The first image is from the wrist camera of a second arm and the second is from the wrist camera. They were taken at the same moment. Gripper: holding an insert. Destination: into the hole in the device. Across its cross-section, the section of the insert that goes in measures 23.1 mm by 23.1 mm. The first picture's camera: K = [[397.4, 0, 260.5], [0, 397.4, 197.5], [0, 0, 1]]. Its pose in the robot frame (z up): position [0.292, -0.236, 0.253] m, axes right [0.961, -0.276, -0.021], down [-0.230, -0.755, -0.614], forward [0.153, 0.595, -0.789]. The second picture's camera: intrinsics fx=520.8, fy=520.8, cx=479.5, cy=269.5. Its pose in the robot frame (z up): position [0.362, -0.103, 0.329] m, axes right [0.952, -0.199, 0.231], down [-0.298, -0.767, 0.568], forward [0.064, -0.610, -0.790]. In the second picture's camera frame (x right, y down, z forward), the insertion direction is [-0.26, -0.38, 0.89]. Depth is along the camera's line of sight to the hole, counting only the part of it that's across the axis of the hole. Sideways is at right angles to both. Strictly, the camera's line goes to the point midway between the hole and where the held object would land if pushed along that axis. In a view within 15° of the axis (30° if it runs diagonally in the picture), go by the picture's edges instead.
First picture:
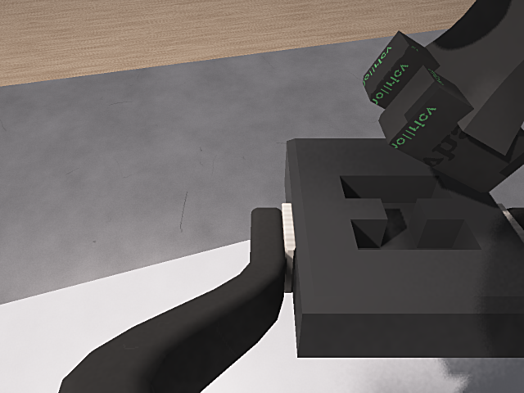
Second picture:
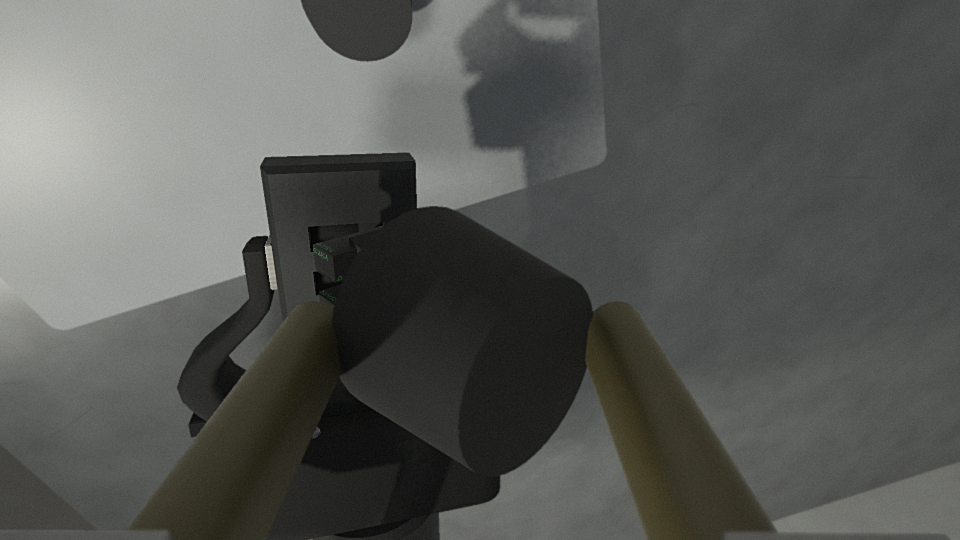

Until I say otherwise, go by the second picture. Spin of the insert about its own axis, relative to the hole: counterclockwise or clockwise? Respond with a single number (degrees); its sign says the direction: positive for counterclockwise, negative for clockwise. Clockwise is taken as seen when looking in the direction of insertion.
1

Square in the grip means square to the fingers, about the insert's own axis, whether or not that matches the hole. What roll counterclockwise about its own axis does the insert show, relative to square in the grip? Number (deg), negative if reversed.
-2

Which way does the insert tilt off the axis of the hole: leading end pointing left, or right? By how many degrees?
left, 29 degrees

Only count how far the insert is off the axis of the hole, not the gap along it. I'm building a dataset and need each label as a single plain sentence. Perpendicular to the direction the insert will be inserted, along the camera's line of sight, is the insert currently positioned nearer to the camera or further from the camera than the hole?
It is positioned nearer to the camera.

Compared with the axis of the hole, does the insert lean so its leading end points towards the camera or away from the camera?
towards

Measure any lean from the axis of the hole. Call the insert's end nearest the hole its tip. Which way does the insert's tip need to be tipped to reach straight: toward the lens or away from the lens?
Away from the lens, by 3°.
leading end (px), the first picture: [418, 134]
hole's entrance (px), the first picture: [403, 208]
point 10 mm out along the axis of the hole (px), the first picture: [414, 170]
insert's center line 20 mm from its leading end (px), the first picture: [505, 44]
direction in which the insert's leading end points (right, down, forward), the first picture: [-0.48, 0.65, 0.59]
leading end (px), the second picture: [351, 269]
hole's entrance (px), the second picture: [349, 258]
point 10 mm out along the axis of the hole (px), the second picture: [351, 270]
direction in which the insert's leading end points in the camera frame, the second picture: [-0.69, -0.32, 0.64]
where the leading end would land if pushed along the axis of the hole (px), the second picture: [349, 250]
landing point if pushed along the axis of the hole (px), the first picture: [399, 199]
